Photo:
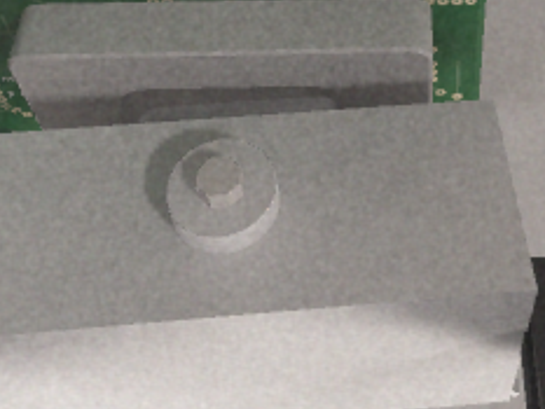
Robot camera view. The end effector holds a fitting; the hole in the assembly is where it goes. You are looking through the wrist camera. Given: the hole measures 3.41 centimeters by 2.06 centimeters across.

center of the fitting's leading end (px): [245, 138]
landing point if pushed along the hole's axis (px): [247, 116]
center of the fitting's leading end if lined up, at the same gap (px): [236, 154]
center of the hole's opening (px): [238, 132]
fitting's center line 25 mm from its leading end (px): [241, 349]
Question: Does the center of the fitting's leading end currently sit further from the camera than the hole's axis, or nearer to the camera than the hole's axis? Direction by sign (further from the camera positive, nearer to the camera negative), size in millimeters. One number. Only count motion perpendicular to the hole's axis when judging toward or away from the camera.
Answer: -4.0
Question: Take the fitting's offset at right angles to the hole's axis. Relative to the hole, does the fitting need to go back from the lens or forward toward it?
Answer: Back from the lens, 4.0 mm.
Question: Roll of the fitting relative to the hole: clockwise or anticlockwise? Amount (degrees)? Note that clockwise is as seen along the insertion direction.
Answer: clockwise, 1 deg
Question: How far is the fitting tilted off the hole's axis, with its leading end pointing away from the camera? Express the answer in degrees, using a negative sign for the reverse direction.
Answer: +1
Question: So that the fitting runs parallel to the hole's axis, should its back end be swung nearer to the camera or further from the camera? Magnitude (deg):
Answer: further, 1 deg
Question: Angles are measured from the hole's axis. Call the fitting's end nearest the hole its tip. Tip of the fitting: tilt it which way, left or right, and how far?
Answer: 4° to the right
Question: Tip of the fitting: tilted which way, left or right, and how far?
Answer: 4° to the left
